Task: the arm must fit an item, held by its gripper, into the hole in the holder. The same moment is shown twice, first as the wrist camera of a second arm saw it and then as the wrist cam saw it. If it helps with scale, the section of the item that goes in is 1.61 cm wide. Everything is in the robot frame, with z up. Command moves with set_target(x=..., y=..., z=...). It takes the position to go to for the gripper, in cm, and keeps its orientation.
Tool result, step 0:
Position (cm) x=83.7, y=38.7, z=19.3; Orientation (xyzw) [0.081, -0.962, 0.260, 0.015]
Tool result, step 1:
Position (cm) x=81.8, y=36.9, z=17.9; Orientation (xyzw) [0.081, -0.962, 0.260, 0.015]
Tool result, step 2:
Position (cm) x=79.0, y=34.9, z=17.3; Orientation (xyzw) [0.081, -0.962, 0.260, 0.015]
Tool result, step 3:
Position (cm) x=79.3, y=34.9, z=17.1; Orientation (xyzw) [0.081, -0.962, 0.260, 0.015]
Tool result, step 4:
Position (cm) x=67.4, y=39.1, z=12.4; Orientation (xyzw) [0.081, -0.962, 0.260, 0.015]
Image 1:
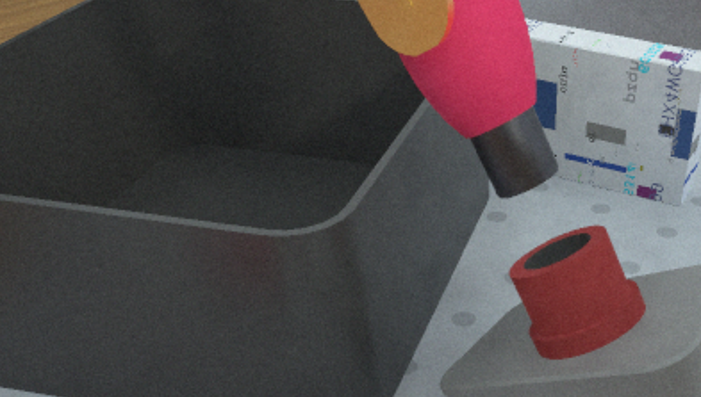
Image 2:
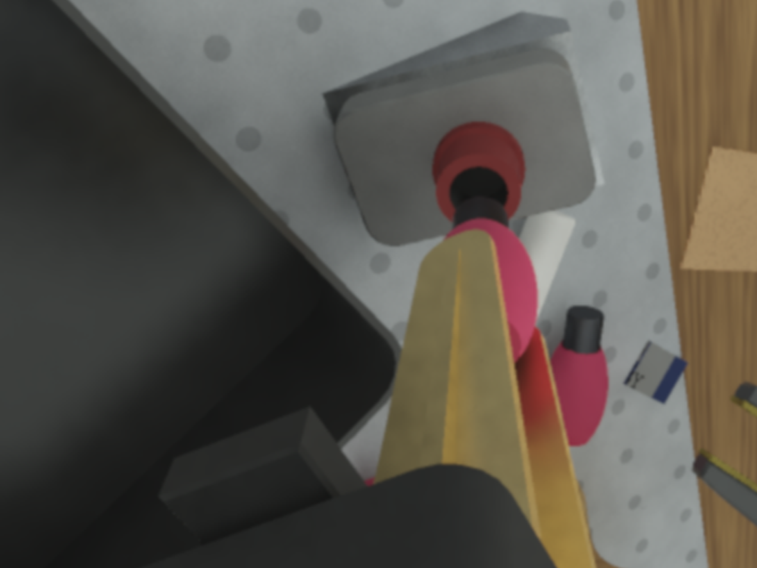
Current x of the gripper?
67.4
